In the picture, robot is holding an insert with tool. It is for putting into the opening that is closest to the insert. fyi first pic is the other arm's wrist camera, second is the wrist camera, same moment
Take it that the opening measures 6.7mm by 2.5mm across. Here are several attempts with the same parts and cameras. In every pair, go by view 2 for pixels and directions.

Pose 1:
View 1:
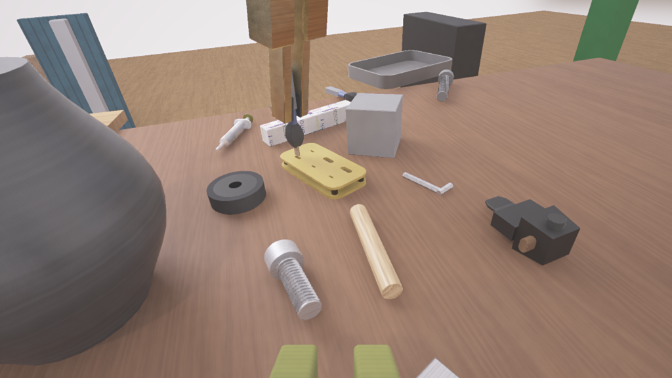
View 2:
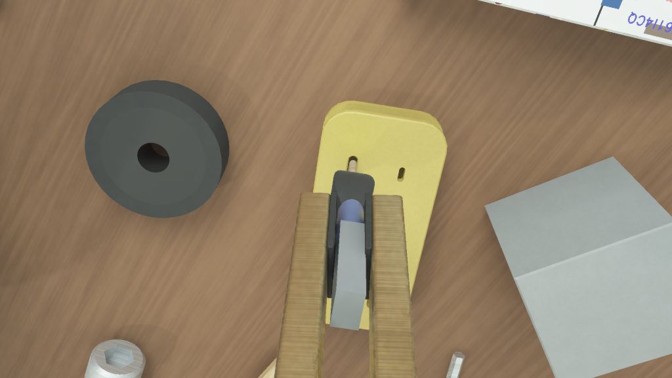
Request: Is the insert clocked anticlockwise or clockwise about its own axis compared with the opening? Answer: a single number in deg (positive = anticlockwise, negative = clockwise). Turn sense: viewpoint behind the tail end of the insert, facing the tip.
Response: 0
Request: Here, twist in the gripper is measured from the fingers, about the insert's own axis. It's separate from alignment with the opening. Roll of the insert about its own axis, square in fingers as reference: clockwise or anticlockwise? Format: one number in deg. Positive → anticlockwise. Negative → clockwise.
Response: -8
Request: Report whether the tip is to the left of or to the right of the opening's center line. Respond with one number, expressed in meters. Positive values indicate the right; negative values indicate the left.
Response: 0.0000
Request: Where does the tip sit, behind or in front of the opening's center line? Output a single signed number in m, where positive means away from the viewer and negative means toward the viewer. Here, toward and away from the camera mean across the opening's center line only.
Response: -0.0001
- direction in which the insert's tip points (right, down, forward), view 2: [0.04, -0.43, 0.90]

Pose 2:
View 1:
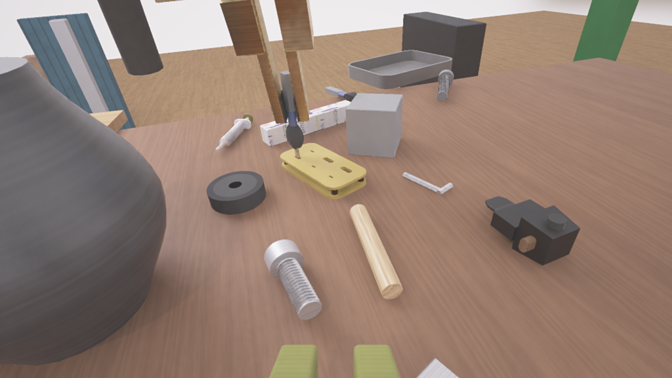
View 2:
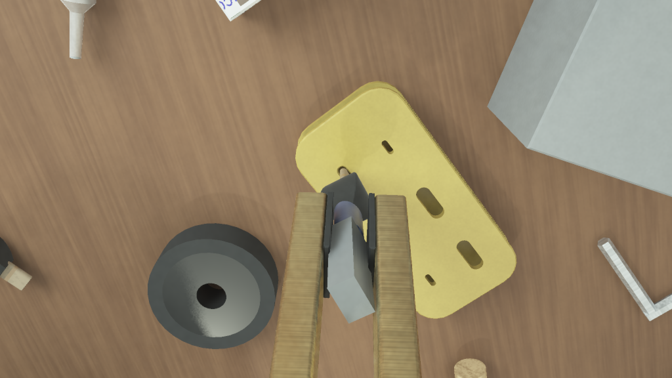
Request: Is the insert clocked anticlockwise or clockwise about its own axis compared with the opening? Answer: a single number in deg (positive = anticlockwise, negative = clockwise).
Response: -9
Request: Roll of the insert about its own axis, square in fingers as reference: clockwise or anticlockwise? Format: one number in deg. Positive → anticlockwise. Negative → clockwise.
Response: 29
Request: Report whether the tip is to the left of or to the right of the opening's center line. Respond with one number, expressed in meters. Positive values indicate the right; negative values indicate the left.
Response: 0.0000
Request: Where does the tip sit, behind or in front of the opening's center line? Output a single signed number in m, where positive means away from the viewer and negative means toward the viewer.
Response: 0.0000
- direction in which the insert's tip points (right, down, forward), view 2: [0.00, -0.37, 0.93]
